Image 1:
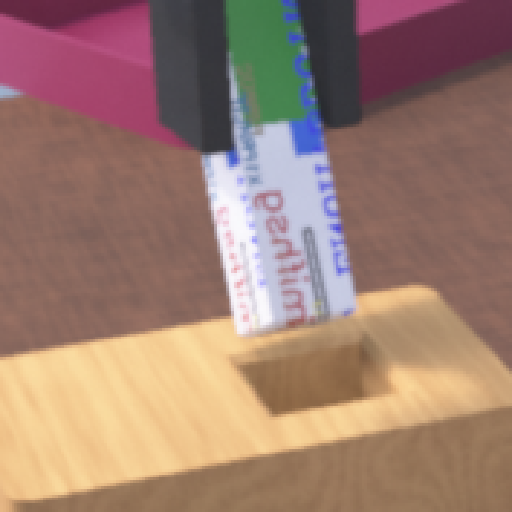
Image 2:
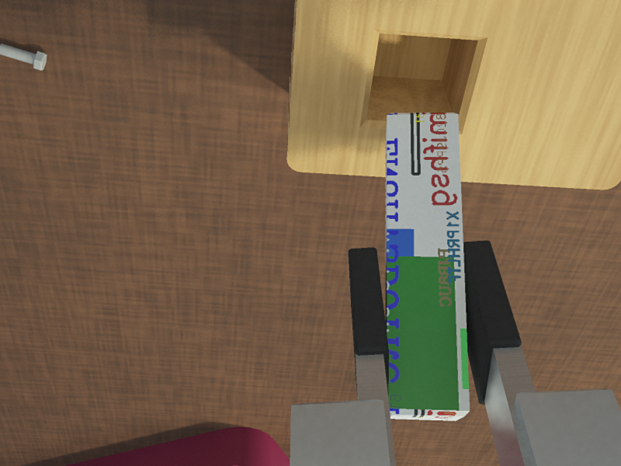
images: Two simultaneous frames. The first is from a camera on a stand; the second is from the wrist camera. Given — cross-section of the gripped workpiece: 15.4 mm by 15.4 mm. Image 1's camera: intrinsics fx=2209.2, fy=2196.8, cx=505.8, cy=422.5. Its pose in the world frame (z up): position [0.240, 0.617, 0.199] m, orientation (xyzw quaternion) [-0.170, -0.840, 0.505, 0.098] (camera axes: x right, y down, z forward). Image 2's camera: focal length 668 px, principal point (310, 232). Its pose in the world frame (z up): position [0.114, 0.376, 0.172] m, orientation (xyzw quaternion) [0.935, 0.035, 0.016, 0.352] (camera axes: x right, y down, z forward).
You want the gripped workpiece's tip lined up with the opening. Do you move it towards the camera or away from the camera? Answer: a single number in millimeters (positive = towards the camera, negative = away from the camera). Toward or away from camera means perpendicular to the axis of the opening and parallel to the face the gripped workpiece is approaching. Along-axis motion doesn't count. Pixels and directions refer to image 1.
7.5

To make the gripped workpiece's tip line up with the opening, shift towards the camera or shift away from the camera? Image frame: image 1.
Towards

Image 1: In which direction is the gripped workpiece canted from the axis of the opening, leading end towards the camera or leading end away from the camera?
Towards

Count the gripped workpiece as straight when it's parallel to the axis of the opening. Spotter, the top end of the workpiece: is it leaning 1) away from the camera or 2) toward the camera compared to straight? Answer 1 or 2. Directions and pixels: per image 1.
1

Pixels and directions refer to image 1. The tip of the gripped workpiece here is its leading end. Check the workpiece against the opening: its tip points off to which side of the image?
Right

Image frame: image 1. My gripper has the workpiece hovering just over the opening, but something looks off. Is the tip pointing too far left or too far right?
Too far right.

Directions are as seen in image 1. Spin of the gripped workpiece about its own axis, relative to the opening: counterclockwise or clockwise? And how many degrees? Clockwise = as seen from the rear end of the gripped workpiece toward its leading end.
Counterclockwise, 9°

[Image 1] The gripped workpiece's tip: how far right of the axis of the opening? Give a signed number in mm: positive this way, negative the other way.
-3.0

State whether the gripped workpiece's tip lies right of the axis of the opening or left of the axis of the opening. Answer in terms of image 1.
Left

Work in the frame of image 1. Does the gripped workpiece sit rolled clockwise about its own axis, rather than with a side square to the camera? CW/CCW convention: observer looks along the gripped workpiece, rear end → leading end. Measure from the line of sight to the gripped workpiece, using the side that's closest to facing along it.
No
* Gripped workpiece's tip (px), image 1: (298, 327)
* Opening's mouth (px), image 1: (318, 372)
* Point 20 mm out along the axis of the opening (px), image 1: (313, 261)
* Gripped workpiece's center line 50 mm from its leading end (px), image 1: (239, 35)
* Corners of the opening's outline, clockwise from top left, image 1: (236, 357), (359, 334), (403, 387), (275, 412)
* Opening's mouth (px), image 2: (420, 84)
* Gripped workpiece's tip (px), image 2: (419, 127)
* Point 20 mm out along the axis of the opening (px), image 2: (433, 133)
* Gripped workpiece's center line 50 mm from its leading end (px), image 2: (423, 345)
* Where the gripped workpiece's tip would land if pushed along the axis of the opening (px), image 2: (417, 115)
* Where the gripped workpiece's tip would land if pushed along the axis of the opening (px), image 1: (299, 353)

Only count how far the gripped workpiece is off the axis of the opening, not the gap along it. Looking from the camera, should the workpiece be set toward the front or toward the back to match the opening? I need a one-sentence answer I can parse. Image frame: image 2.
It should be set toward the front.
